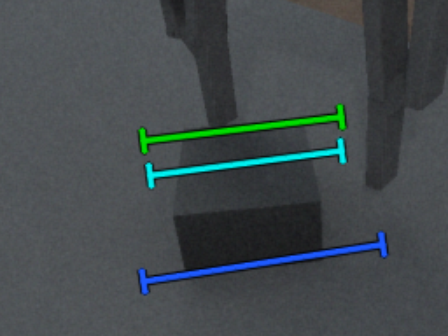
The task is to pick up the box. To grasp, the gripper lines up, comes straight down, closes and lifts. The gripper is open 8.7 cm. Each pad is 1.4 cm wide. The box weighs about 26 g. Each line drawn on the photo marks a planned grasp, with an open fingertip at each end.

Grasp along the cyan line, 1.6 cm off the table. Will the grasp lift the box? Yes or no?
Yes
